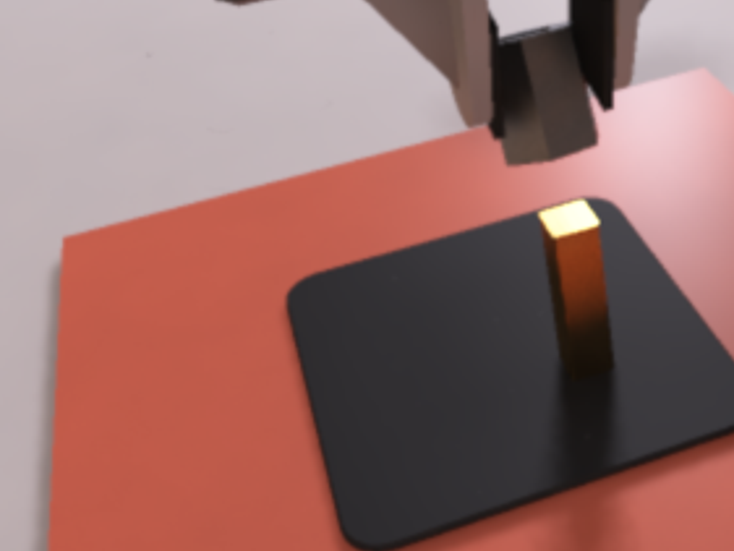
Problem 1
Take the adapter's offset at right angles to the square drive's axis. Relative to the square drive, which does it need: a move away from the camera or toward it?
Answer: toward
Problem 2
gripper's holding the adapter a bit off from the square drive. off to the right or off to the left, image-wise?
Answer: to the left
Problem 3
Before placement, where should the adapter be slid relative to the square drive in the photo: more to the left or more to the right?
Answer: It should be slid more to the right.
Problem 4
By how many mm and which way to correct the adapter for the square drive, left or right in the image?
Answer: 1.2 mm right
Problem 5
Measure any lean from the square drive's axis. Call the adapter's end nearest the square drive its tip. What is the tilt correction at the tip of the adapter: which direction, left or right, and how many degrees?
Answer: Left, 6°
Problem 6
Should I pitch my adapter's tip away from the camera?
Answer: Yes.
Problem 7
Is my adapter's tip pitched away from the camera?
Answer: No.
